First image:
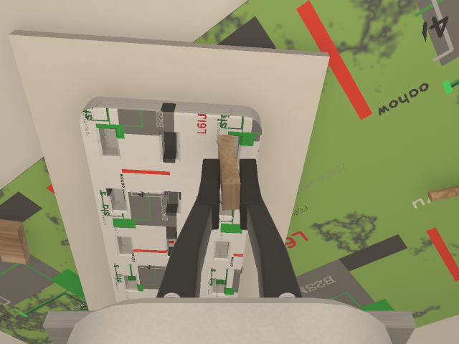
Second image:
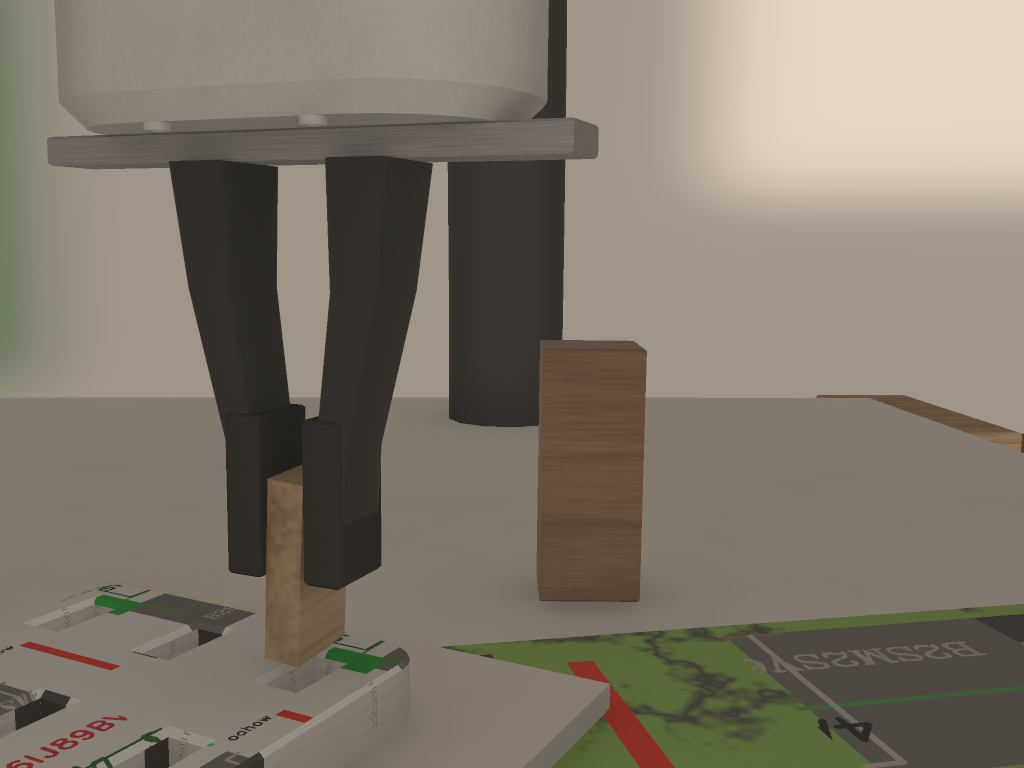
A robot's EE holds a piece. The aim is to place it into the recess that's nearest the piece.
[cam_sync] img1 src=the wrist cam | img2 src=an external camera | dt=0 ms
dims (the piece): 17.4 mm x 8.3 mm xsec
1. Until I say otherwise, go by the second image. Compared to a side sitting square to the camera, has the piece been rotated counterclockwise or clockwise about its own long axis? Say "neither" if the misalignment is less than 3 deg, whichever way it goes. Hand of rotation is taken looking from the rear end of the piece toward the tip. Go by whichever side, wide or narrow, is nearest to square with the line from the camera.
Clockwise
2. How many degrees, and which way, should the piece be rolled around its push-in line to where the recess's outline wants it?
4.0° clockwise.
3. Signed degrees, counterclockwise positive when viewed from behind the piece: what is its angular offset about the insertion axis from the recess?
+4.0
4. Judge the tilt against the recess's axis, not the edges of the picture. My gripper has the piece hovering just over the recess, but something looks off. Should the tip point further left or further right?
Further right.
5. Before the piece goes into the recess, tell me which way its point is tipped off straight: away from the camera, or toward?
Away
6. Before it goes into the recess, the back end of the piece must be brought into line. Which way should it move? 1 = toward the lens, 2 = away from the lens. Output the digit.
2
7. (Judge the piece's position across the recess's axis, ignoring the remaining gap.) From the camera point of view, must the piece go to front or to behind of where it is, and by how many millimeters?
To front, 5.0 mm
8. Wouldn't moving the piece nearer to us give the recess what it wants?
Yes
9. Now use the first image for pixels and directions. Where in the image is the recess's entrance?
(230, 150)
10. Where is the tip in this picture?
(225, 147)
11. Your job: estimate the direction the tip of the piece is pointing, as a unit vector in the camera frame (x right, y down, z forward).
[-0.08, -0.65, 0.75]
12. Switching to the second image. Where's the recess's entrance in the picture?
(306, 669)
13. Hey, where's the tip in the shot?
(305, 646)
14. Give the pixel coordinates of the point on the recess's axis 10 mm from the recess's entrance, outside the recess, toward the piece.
(305, 622)
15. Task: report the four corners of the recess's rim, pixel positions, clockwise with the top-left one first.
(260, 680), (315, 650), (349, 658), (295, 689)
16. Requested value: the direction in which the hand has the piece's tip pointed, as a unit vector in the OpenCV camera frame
[-0.07, 0.97, 0.21]
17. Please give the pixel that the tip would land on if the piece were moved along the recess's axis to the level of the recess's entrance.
(305, 659)
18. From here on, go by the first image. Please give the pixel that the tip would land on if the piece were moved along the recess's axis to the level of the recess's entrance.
(225, 144)
